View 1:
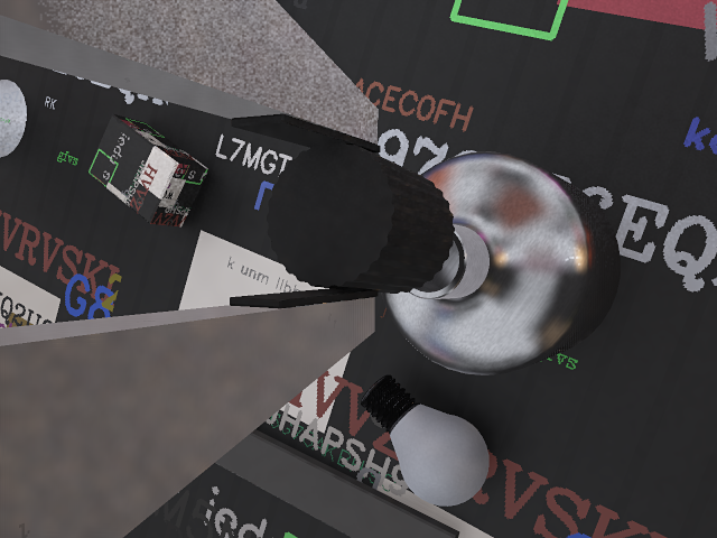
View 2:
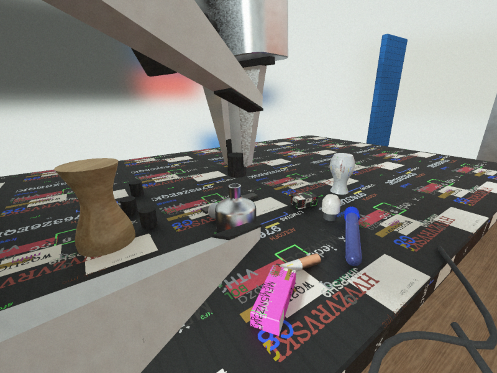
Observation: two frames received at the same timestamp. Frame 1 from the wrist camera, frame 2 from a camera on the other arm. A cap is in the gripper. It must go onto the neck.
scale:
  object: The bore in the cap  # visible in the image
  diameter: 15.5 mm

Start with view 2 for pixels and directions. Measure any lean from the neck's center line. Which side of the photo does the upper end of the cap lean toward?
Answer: The right.
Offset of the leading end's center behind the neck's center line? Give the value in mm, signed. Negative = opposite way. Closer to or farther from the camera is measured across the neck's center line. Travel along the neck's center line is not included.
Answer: -2.8
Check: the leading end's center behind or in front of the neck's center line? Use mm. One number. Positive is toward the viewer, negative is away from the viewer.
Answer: 2.8
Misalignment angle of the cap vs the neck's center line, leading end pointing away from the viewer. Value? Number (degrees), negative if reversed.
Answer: 2
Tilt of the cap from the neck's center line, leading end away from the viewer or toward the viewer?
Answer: Away
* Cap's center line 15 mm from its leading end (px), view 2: (237, 161)
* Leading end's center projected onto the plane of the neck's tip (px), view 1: (429, 237)
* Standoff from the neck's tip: 14.0 mm
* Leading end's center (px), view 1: (396, 232)
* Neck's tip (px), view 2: (234, 185)
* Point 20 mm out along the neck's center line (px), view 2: (233, 168)
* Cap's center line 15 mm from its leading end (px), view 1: (353, 221)
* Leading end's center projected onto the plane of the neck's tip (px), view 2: (237, 186)
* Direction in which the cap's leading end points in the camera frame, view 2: [-0.03, 0.93, 0.37]
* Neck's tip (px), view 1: (428, 260)
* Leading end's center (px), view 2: (237, 174)
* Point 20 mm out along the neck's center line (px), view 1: (379, 256)
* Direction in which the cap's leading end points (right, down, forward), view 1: [0.47, 0.07, 0.88]
